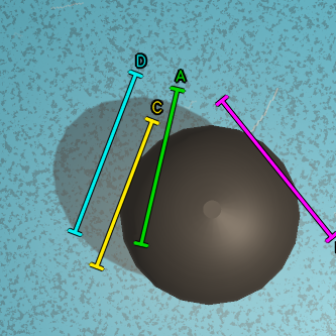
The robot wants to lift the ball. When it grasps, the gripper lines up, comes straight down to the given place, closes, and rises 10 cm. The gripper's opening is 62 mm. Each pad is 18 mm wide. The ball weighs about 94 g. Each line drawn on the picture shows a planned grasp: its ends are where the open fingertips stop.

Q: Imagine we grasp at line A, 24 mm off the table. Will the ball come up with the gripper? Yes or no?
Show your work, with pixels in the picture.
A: Open fingertips: (141, 244) and (177, 89)
Way in: a finger hits the ball at (159, 249).
Answer: No
